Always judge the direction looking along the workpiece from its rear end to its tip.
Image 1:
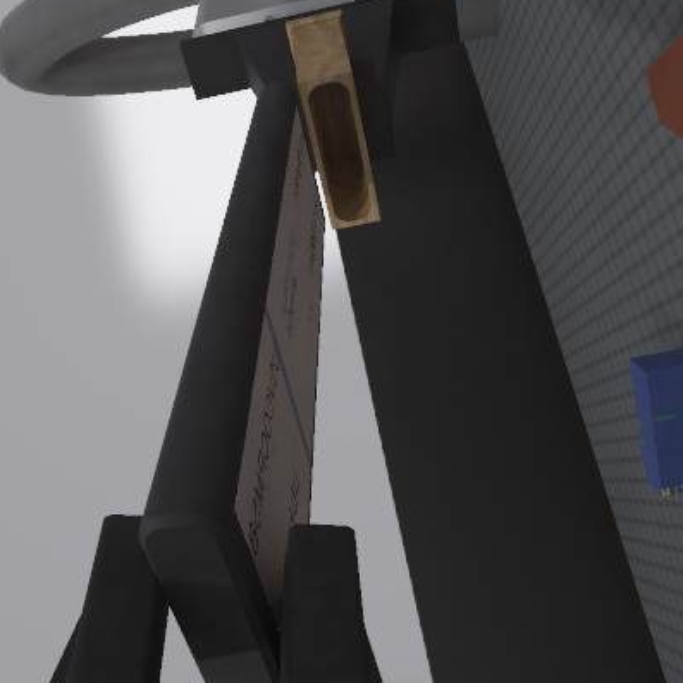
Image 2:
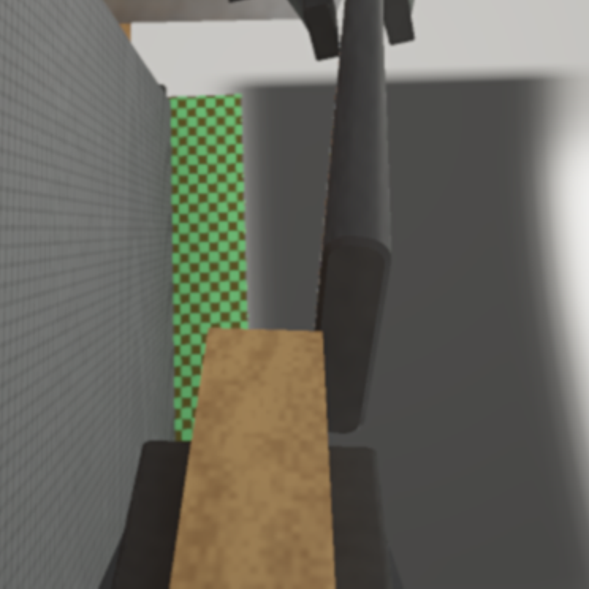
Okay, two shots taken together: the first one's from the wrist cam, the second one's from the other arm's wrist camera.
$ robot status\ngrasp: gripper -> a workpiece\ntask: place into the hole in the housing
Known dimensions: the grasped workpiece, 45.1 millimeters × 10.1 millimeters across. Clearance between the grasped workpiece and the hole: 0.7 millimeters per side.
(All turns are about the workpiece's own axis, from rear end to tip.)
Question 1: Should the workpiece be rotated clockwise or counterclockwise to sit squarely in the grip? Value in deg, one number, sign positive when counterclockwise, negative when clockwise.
-17
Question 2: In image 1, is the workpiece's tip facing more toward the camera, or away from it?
Away
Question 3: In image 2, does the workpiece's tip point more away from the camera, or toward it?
Toward
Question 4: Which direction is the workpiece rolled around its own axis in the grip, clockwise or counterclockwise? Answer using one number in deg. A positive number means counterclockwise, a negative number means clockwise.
17
